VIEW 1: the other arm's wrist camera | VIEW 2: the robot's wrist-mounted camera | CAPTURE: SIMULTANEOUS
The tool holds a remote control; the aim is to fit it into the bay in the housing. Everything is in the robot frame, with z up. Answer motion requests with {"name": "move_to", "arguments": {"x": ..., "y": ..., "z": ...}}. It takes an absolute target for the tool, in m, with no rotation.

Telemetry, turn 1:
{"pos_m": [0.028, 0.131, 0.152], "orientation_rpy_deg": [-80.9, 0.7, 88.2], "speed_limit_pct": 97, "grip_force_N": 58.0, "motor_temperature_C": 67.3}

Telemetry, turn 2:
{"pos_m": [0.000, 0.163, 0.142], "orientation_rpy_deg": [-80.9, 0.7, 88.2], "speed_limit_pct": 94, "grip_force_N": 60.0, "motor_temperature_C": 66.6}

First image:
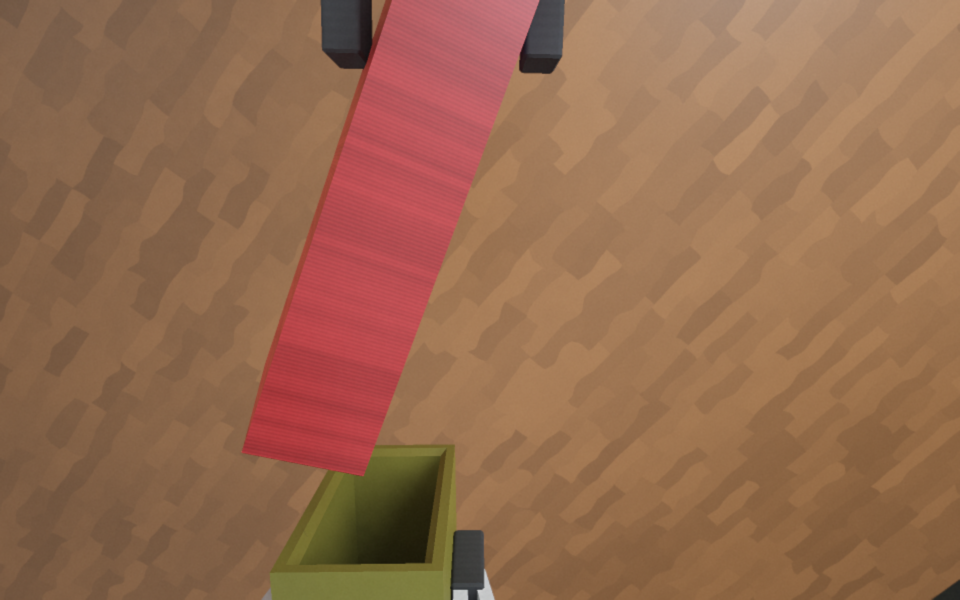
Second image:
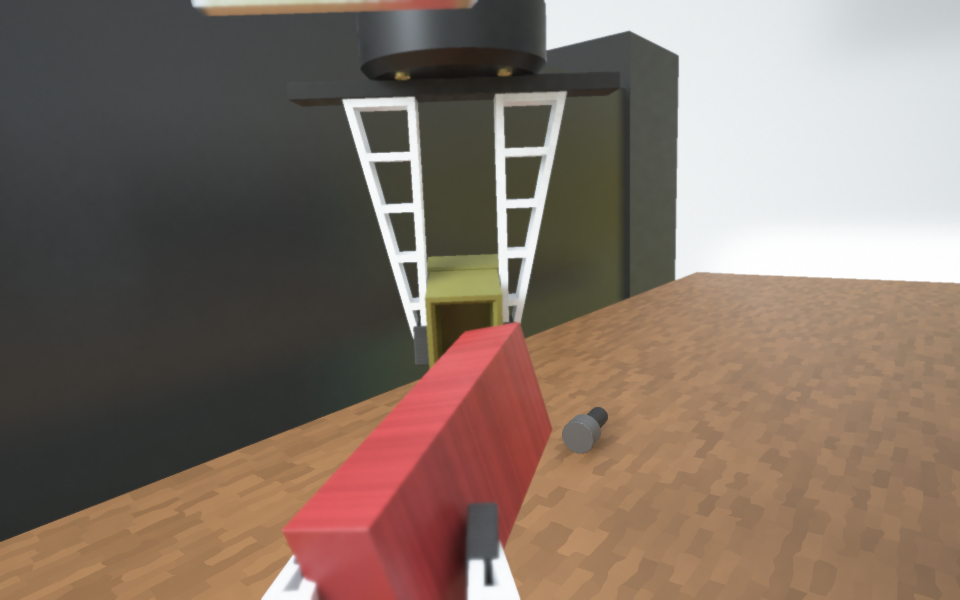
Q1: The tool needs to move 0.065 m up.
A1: {"name": "move_to", "arguments": {"x": 0.000, "y": 0.163, "z": 0.207}}
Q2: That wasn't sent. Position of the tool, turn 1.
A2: [0.028, 0.131, 0.152]
